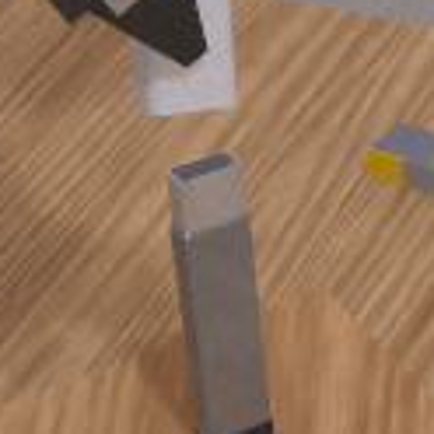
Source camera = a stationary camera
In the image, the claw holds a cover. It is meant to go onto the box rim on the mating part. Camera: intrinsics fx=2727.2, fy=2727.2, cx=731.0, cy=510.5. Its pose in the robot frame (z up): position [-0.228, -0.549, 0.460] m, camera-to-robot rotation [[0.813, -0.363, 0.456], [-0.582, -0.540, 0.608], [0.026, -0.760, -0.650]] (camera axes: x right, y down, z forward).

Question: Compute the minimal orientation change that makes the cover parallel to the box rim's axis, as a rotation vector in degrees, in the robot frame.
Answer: [16, -10, 0]

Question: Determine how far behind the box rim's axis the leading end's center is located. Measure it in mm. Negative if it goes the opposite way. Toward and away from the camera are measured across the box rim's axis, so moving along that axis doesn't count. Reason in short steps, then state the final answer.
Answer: Leading end at (186, 106), box rim at (203, 166)
Gap along the axis ≈ 15.6 mm
Pushed straight on, it lands at (193, 161)
Its miss has a component of 5.9 px away from the viewer
Scale that way ≈ 2.27 px/mm
Offset = 5.9 / 2.27 = 2.6 mm
Answer: 2.6

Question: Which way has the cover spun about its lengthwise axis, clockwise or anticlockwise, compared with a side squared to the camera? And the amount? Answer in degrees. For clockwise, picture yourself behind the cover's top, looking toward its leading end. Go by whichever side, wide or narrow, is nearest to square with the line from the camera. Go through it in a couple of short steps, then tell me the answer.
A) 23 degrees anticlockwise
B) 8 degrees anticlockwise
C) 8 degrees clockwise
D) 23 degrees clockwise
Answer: Across its leading end, its midline runs from (141, 112) to (230, 100)
Square to the camera, that would run from (137, 108) to (234, 105)
So it's rolled about 23° anticlockwise
Answer: A

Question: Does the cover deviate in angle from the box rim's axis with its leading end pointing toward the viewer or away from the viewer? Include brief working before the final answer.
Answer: If it were straight, the cover would be seen about 58° from end-on
It's seen about 77° from end-on
Its top leans 77 - 58 = 19° away from the viewer, so its leading end points toward the viewer
Answer: Toward

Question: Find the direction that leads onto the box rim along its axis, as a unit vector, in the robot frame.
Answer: [0.00, 0.00, -1.00]

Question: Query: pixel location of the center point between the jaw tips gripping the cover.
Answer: (177, 36)

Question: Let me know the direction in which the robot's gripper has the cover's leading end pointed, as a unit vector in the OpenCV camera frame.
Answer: [-0.01, 0.93, 0.37]

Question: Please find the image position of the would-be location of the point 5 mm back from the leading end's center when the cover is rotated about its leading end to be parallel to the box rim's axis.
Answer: (184, 88)
